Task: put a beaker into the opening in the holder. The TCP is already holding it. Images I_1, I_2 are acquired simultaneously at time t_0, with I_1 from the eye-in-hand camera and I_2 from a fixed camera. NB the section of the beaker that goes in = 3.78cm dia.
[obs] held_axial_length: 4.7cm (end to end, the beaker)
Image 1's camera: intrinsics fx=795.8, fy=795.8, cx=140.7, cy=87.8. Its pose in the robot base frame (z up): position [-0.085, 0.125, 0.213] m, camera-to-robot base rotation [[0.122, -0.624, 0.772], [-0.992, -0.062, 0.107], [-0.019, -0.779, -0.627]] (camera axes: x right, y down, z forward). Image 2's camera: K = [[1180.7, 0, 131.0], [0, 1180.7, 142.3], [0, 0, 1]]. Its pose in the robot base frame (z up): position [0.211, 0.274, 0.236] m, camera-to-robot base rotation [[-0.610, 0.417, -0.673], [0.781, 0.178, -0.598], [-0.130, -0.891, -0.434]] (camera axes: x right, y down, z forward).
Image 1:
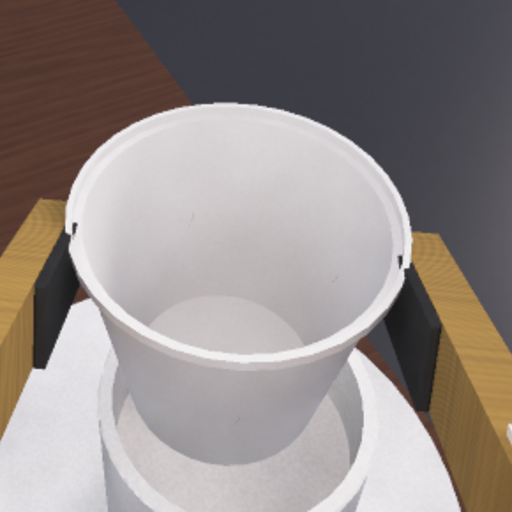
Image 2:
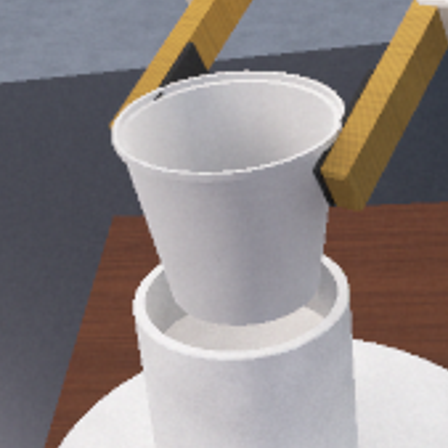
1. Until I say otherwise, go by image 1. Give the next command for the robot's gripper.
It's lined up and straight, so guide it straight in.
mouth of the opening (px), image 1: (236, 394)
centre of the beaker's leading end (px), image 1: (222, 372)
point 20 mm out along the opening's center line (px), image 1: (242, 337)
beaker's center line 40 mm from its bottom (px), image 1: (233, 238)
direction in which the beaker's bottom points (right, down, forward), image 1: [0.02, 0.78, 0.62]
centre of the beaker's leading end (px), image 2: (245, 282)
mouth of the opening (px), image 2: (240, 293)
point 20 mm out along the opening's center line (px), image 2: (232, 227)
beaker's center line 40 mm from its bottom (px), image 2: (229, 143)
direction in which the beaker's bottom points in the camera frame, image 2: [0.14, 0.89, 0.44]
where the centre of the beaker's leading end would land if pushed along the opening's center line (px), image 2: (247, 299)
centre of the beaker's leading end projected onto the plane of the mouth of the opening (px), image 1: (221, 386)
